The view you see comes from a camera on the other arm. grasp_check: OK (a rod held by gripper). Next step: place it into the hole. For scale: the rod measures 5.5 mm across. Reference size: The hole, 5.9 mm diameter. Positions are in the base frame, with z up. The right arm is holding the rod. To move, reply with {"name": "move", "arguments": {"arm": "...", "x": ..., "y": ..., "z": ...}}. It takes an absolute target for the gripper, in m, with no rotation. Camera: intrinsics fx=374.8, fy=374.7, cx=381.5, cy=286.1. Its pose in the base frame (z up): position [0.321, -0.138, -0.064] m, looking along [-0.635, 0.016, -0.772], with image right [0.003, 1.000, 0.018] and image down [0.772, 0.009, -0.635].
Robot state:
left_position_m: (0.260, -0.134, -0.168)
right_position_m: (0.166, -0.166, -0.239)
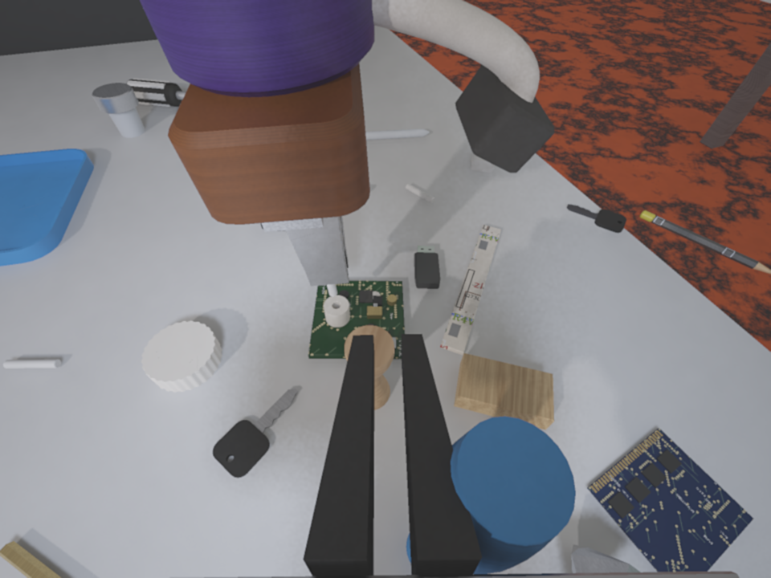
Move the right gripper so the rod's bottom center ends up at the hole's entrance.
{"name": "move", "arguments": {"arm": "right", "x": 0.170, "y": -0.164, "z": -0.247}}
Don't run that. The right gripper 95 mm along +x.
{"name": "move", "arguments": {"arm": "right", "x": 0.261, "y": -0.166, "z": -0.239}}
